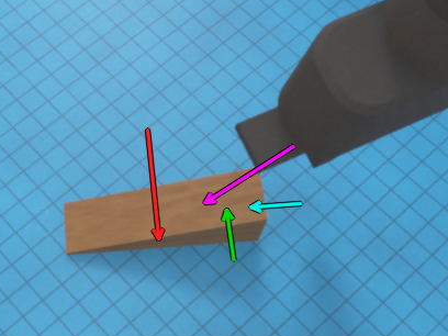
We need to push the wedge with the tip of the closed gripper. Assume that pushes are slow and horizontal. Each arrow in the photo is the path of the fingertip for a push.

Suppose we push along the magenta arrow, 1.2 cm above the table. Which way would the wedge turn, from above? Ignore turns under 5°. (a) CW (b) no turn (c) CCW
a
